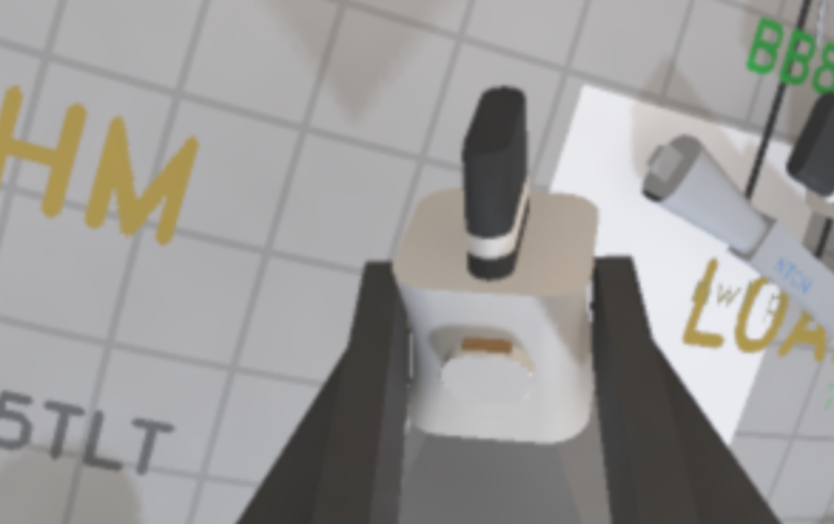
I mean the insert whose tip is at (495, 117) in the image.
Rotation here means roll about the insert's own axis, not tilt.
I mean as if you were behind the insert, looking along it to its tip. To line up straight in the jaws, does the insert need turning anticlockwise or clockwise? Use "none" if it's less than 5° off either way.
Clockwise
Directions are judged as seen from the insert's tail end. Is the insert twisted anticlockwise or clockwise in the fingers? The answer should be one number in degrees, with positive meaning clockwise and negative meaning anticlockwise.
-9
